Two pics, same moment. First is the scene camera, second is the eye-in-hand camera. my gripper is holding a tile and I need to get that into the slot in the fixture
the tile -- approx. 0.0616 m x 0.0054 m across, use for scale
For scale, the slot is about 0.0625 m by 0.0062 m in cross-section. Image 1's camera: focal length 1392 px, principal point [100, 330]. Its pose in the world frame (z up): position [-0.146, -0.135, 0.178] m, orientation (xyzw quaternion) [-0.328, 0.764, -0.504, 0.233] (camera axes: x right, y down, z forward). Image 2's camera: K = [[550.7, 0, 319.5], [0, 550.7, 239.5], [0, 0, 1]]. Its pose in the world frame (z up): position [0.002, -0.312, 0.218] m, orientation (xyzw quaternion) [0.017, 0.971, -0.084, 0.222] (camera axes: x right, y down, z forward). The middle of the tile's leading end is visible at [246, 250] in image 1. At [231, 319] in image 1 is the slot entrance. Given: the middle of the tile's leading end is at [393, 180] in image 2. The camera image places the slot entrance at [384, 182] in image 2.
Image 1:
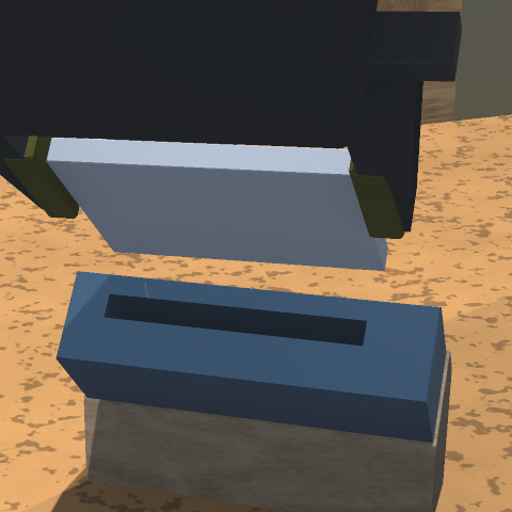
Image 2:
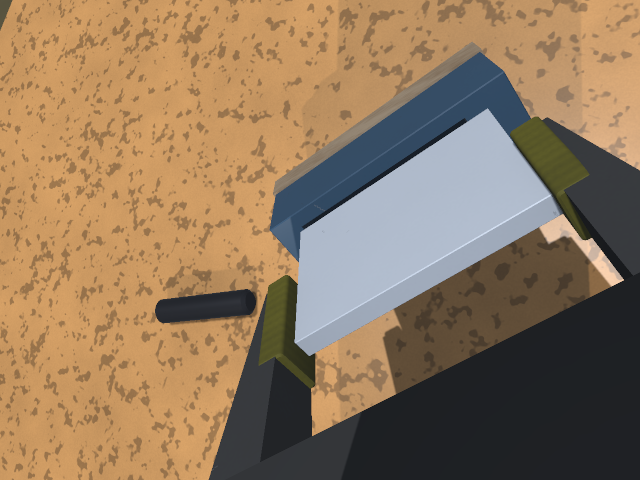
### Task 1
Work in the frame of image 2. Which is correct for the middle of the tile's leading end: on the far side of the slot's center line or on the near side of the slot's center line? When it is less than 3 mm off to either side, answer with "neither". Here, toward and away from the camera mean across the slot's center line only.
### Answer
near side
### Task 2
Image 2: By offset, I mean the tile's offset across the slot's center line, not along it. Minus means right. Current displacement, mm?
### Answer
-2.7 mm
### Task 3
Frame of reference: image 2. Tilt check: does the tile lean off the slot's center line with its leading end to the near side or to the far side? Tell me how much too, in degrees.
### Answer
near side, 3°
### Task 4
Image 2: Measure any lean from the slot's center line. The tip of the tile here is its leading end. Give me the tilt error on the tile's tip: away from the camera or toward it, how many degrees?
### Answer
Toward the camera, 3°
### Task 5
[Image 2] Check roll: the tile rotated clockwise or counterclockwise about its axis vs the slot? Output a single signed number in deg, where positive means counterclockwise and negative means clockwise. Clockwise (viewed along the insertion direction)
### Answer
1
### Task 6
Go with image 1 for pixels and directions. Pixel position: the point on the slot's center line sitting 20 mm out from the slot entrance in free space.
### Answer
[215, 284]
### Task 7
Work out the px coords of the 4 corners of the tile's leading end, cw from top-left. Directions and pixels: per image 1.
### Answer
[118, 230], [388, 248], [384, 271], [114, 252]
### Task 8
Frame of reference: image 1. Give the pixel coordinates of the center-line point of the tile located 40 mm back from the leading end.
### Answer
[205, 171]
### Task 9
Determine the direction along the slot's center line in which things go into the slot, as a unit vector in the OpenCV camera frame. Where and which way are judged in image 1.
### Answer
[0.26, 0.38, 0.89]
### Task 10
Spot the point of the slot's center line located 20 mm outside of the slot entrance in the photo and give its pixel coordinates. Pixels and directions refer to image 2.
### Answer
[390, 210]
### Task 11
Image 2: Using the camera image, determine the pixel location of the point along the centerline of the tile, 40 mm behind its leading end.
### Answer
[413, 264]
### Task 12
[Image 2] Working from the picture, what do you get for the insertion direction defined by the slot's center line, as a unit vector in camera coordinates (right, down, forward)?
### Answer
[0.01, -0.49, 0.87]
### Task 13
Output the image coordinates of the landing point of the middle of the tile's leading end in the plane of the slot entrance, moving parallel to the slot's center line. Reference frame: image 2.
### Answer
[385, 152]
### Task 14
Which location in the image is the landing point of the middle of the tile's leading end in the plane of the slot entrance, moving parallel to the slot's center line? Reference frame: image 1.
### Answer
[262, 290]
